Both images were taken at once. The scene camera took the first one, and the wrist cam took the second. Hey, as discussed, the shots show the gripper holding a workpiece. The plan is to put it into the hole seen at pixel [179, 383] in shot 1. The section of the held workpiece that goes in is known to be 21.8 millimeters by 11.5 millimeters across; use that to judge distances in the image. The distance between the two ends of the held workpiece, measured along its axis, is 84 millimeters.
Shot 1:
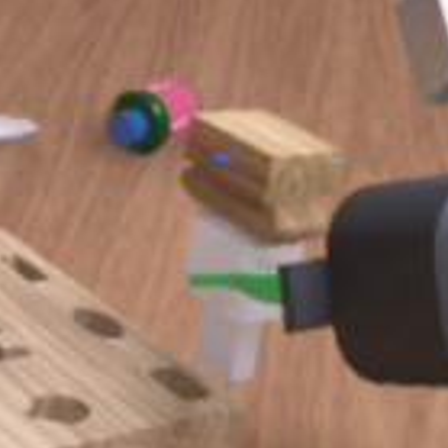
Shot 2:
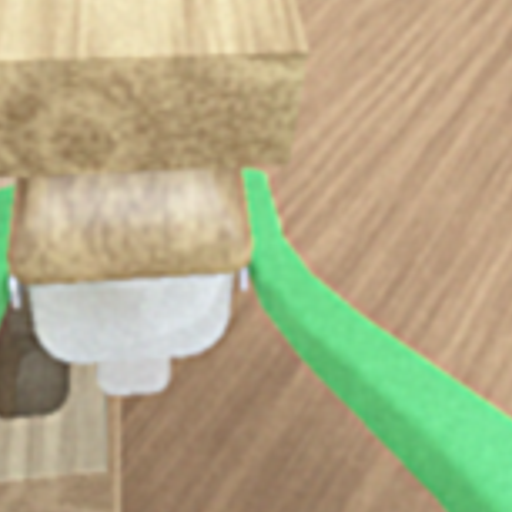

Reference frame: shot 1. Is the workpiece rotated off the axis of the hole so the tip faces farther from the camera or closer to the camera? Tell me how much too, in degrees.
2 degrees closer
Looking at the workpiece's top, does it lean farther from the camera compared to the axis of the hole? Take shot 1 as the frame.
Yes
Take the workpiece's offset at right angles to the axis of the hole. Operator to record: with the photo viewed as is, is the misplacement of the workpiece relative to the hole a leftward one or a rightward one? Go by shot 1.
Rightward
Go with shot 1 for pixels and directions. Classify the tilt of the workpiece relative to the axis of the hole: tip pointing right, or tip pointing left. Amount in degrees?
1 degree left
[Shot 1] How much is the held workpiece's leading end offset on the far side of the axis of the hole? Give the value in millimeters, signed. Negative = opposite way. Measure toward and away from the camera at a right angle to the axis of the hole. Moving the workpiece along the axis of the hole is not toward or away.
11
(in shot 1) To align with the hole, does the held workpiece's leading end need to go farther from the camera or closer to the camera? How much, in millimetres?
11 mm closer
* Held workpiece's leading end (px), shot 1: [221, 367]
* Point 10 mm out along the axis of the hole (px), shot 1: [184, 356]
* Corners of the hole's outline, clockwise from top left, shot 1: [143, 371], [173, 365], [216, 396], [185, 403]
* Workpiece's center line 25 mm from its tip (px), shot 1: [234, 299]
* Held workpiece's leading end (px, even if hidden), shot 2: [133, 330]
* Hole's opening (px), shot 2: [32, 345]
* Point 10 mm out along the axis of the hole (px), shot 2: [24, 315]
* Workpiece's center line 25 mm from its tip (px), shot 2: [131, 244]
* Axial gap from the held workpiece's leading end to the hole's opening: 3 mm
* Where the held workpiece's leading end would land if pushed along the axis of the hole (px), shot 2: [134, 339]
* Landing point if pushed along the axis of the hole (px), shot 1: [220, 376]
